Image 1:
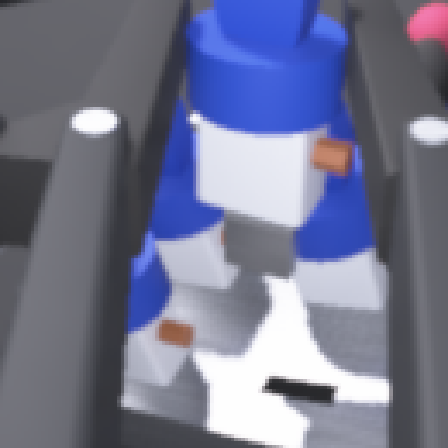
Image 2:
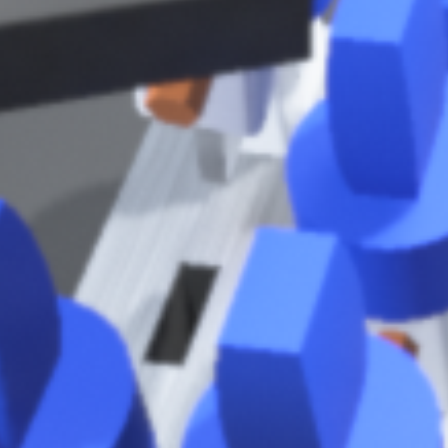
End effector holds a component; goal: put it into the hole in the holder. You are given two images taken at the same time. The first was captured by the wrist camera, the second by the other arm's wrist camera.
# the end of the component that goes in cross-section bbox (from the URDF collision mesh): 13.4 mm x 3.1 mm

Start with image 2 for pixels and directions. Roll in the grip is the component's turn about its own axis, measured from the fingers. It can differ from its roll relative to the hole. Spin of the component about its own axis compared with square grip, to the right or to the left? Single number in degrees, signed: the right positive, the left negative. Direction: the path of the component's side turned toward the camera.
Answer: -24

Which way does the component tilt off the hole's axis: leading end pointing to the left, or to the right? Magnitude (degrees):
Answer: Left, 3°

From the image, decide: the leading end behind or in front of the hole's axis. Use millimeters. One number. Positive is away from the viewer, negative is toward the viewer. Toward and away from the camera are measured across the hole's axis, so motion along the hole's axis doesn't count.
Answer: 0.8

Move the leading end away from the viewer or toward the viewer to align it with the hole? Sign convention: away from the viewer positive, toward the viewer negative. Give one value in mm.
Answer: -0.8

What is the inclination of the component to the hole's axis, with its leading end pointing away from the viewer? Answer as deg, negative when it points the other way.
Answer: 15
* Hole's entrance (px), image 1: [299, 389]
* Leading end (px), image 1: [259, 268]
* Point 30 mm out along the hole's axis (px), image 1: [262, 293]
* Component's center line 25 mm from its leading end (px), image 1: [262, 159]
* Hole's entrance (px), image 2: [182, 313]
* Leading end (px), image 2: [230, 134]
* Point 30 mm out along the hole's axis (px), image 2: [132, 138]
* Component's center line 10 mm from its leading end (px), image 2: [226, 86]
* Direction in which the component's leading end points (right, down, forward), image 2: [-0.15, 0.48, 0.86]
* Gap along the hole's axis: 26.5 mm
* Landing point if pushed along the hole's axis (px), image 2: [265, 286]
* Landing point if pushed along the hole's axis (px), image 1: [290, 352]

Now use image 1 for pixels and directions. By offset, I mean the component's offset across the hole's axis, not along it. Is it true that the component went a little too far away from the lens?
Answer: Yes

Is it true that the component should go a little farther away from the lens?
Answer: No
